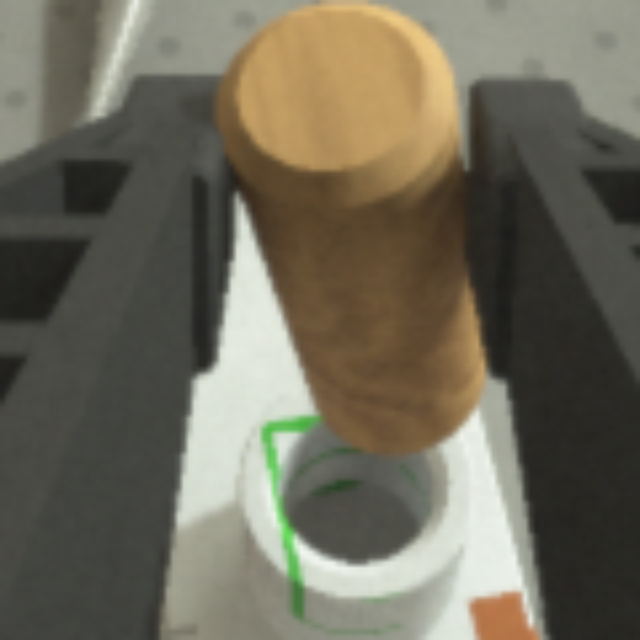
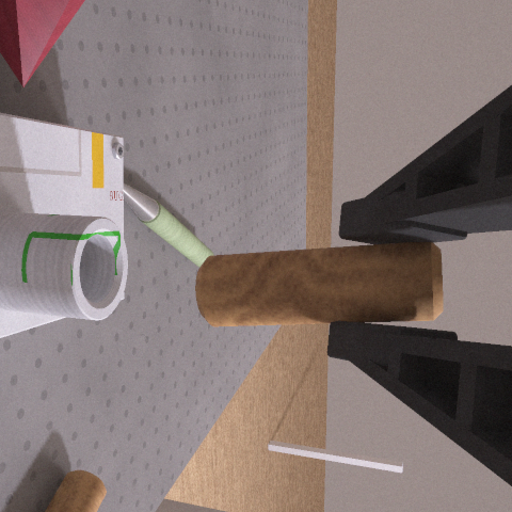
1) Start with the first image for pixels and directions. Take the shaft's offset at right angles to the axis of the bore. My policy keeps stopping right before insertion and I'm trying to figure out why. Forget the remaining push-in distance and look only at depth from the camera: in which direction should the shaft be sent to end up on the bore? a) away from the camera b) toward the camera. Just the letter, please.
b

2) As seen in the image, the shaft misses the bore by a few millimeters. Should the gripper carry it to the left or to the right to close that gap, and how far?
To the left, 3.3 mm

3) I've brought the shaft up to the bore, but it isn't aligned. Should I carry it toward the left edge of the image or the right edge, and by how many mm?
The left edge, 3.3 mm

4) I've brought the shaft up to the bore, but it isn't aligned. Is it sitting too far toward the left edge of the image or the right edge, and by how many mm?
The right edge, 3.3 mm

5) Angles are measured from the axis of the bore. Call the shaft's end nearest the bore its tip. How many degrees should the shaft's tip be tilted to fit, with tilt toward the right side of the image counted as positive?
-7°

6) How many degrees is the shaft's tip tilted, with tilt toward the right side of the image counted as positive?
7°
